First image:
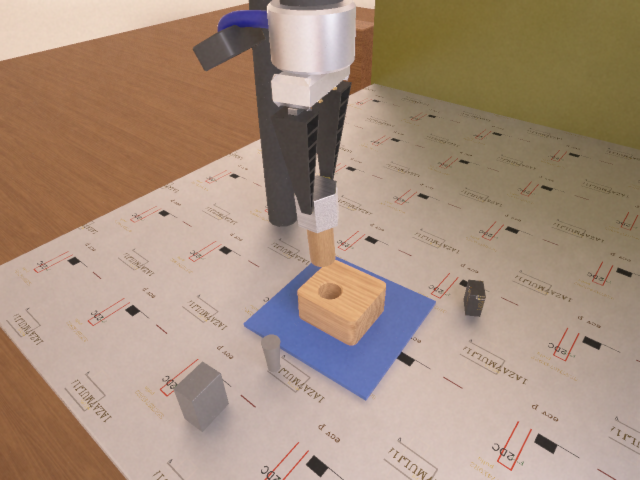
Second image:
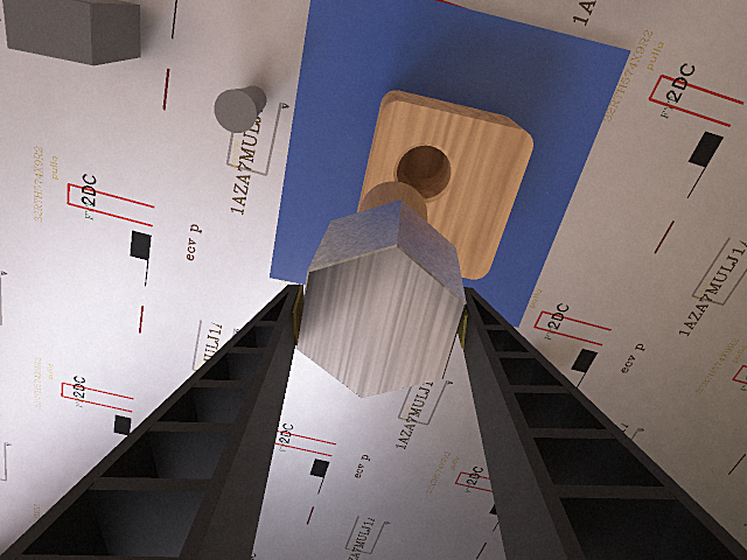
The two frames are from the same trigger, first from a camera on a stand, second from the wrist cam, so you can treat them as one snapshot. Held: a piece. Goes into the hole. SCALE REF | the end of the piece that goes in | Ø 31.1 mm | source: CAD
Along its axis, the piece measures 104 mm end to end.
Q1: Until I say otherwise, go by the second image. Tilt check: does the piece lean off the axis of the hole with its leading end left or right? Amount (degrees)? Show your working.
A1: Leading end at [393, 214]
50 mm back along its center line: [387, 255]
If it were straight, that would be at [396, 259]
The difference has a component of 7.8 px left
At about 2.68 px/mm, that's 7.8 / 2.68 = 2.9 mm
Its back end leans asin(2.9 / 50) = 3° that way, so its leading end points right
Answer: right, 3 deg

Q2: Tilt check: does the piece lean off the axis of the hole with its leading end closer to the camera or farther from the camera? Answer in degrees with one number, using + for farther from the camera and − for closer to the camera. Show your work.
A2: Leading end at [393, 214]
50 mm back along its center line: [387, 255]
If it were straight, that would be at [396, 259]
The difference has a component of 5.7 px closer to the camera
At about 2.46 px/mm, that's 5.7 / 2.46 = 2.3 mm
Its back end leans asin(2.3 / 50) = 3° that way, so its leading end points farther from the camera
Answer: 3

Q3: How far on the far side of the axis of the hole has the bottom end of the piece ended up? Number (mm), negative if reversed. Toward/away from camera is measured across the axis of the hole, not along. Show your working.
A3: The second image: leading end at [393, 214], hole at [424, 173]
The first image: leading end at [322, 258], hole at [329, 289]
Let g be the gap along the axis, d the offset away from the second image's camera, and s the offset to the right in the second image
s ≈ -19.2 mm
In the second image it looks 13.5 mm out along the axis: 0.27 g + 0.96 d + 0.11 s = 13.5
In the first image it looks 38.9 mm out along the axis: 0.71 g - 0.14 d + 0.69 s = 38.9
Solving: g = 72.6 mm, d = -4.2 mm
Answer: -4.2

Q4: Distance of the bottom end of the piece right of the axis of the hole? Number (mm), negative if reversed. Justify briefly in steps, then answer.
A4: Leading end at [393, 214], hole at [424, 173]
Gap along the axis ≈ 72.2 mm
Pushed straight in, it lands at [390, 172]
Its miss has a component of 33.4 px left
Scale that way ≈ 1.74 px/mm
Offset = 33.4 / 1.74 = 19.2 mm
Answer: -19.2

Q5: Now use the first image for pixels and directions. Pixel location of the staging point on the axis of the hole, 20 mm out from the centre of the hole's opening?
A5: [329, 279]

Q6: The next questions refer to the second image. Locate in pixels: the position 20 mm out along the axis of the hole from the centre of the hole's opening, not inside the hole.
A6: [427, 183]

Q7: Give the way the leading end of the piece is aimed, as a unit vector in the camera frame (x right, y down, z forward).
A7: [0.07, -0.42, 0.90]

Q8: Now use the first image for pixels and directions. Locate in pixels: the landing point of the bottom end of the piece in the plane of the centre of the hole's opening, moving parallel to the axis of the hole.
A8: [323, 299]

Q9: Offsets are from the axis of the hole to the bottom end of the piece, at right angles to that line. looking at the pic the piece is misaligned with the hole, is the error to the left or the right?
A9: to the left
